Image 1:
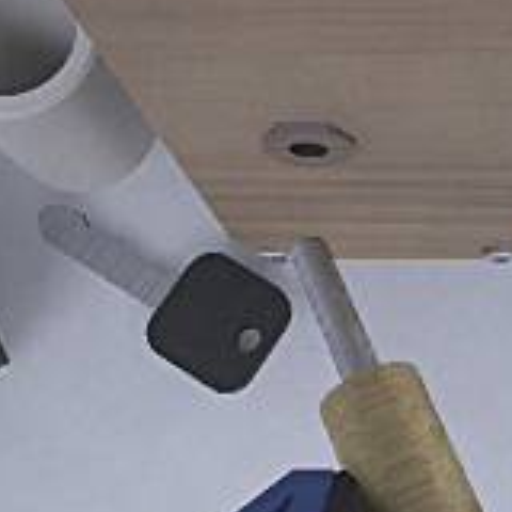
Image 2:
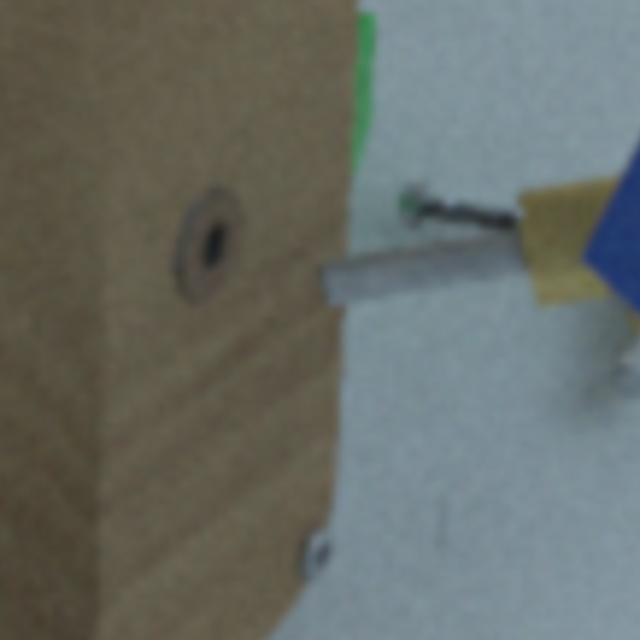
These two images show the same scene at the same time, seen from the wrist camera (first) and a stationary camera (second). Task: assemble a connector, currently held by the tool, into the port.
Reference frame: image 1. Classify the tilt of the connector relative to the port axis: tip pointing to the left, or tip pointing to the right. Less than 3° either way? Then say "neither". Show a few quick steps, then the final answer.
Tip at x=306, y=245
20 mm back along its center line: x=377, y=410
If it were straight, that would be at x=296, y=441
The difference has a component of 76.5 px to the right
At about 10.49 px/mm, that's 76.5 / 10.49 = 7.3 mm
Its tail end leans asin(7.3 / 20) = 21° that way, so its tip points to the left
Answer: left

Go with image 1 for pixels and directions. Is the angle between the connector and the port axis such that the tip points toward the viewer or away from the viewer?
away

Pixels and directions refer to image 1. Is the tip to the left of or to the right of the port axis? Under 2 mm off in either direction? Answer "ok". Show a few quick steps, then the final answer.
Tip at x=306, y=245, port at x=308, y=149
Gap along the axis ≈ 10.5 mm
Pushed straight in, it lands at x=311, y=152
Its miss has a component of 3.3 px to the right
Scale that way ≈ 9.36 px/mm
Offset = 3.3 / 9.36 = 0.4 mm
Answer: ok

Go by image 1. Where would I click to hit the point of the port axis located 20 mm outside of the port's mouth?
x=298, y=333

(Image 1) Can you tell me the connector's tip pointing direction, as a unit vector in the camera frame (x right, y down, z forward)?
[-0.41, -0.75, 0.53]

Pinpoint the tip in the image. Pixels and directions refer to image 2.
x=321, y=283

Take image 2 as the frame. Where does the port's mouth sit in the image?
x=213, y=246

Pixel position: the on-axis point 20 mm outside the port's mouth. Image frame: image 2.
x=420, y=302

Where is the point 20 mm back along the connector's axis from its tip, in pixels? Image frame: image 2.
x=552, y=245

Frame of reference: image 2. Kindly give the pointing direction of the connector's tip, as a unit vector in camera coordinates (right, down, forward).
[-0.98, 0.17, 0.10]

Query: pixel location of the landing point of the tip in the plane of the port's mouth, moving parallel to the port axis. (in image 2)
x=214, y=255
